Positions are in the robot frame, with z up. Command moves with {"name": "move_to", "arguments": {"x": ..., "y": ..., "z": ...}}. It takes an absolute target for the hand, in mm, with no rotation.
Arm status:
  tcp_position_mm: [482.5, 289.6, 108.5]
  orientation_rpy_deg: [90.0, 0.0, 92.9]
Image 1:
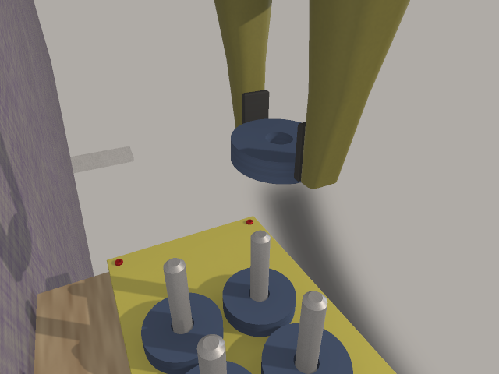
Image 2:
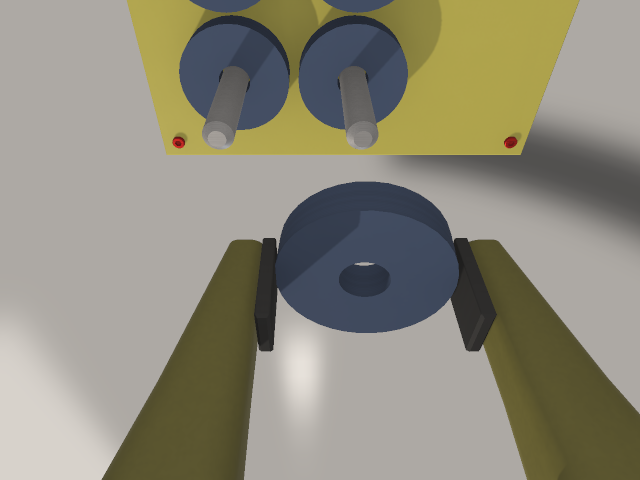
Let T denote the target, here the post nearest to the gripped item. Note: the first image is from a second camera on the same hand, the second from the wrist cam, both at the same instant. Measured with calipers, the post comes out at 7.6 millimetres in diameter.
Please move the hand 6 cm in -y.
{"name": "move_to", "arguments": {"x": 482.5, "y": 229.6, "z": 108.5}}
